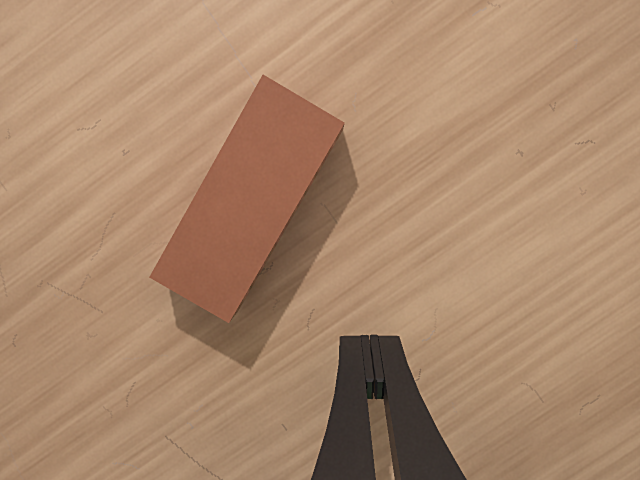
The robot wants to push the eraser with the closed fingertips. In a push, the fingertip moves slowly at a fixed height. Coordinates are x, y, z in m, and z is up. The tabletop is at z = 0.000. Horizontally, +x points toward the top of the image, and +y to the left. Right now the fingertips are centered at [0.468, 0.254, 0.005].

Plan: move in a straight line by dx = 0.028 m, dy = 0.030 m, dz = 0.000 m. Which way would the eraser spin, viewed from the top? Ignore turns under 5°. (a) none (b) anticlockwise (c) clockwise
c

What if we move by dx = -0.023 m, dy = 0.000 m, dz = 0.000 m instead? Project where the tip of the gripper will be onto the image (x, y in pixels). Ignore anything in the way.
[367, 435]

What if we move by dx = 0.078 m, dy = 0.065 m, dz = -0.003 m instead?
[97, 14]
